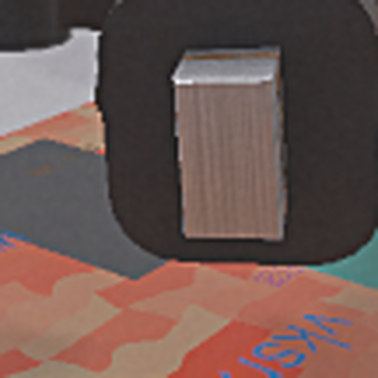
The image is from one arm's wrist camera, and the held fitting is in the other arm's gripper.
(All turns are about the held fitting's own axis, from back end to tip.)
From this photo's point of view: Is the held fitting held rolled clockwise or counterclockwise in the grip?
counterclockwise
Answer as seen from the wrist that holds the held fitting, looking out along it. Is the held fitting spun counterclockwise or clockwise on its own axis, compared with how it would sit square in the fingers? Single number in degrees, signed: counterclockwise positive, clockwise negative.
-5
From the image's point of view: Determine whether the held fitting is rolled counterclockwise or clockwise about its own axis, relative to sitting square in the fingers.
counterclockwise
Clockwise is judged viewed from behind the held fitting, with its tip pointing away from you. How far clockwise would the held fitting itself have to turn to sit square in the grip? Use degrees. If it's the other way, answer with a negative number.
-5
